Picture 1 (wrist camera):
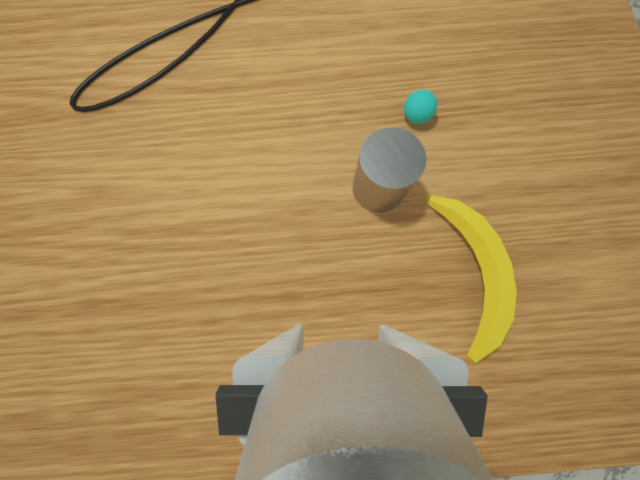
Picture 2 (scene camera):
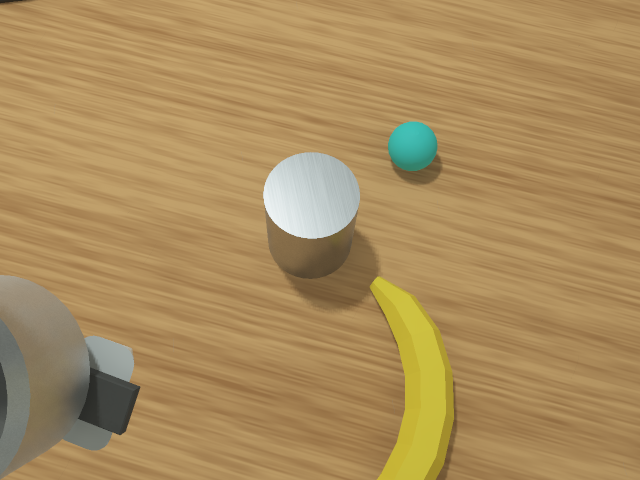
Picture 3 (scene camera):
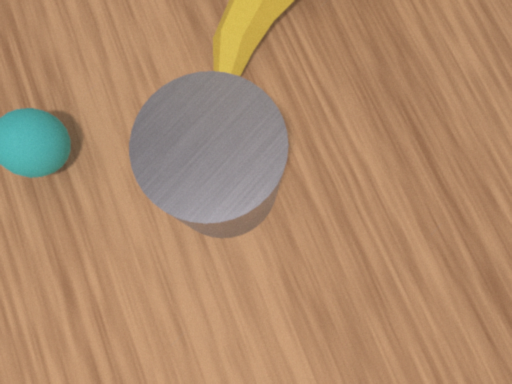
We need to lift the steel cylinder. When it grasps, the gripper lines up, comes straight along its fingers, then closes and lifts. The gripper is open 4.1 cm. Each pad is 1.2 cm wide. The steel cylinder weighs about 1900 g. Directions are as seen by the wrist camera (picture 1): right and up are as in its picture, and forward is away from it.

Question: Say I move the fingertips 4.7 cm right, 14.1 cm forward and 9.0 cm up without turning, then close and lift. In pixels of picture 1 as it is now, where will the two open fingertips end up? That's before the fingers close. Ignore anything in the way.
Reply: (357, 201) and (398, 201)

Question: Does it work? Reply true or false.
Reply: false

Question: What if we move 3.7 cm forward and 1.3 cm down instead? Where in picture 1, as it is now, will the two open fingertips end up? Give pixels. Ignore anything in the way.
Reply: (306, 336) and (368, 336)

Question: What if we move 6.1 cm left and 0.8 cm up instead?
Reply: (191, 318) and (266, 318)

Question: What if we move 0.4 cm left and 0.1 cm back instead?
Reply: (296, 334) and (372, 334)

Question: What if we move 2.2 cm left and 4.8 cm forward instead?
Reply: (275, 312) and (333, 312)
